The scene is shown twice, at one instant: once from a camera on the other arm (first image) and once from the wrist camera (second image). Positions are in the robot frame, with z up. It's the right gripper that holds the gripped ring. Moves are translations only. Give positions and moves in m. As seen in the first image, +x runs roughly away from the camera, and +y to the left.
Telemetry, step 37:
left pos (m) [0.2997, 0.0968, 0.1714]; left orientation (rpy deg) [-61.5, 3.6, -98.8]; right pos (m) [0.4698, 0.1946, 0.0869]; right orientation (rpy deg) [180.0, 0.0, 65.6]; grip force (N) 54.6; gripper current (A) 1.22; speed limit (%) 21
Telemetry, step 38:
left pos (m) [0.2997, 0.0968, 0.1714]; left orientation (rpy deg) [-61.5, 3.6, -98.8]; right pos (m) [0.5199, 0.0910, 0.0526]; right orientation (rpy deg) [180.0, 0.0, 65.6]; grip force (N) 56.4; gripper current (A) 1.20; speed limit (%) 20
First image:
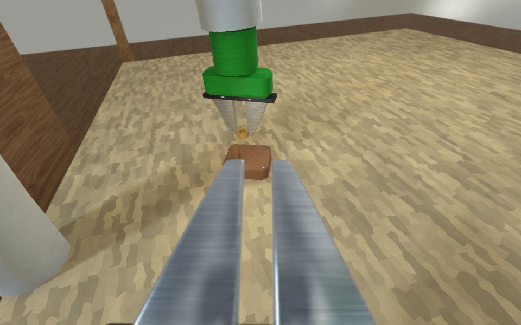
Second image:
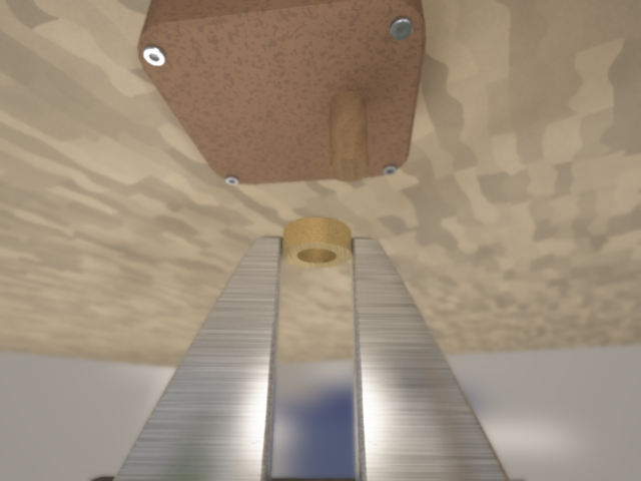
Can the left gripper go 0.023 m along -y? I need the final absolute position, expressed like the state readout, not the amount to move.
[0.2997, 0.0738, 0.1714]
